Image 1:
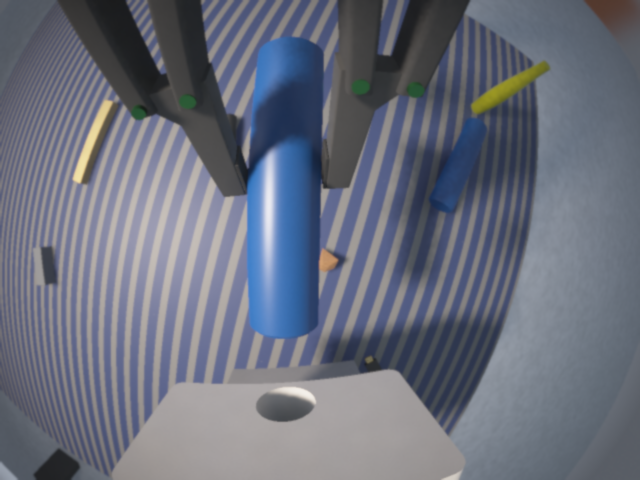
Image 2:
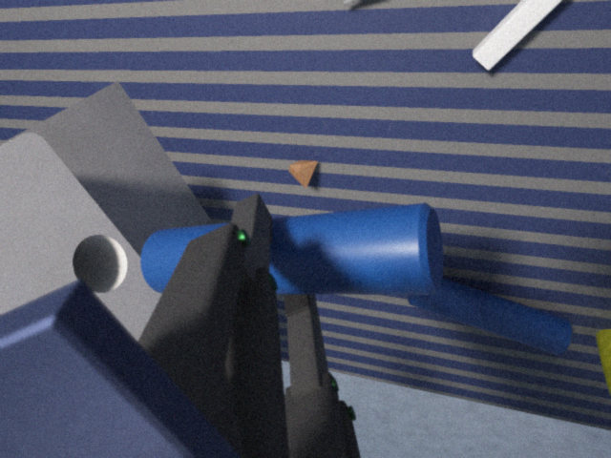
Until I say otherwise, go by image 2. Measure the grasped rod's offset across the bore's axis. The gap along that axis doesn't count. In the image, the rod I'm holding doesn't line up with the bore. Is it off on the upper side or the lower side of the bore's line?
lower
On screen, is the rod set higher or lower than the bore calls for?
lower
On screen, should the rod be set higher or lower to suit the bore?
higher
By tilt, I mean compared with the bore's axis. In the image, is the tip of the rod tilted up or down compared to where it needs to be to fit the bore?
up
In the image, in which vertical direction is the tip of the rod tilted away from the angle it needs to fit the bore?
Up
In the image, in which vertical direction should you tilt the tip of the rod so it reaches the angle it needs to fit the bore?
Down
